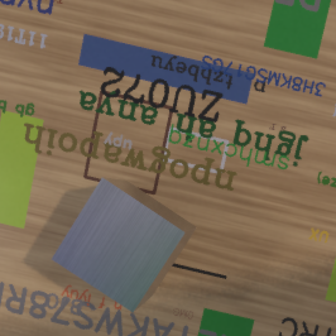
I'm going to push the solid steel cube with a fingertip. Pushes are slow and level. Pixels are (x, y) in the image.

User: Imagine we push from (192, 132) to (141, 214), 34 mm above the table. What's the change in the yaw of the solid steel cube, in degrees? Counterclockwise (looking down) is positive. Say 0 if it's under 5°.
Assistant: 0
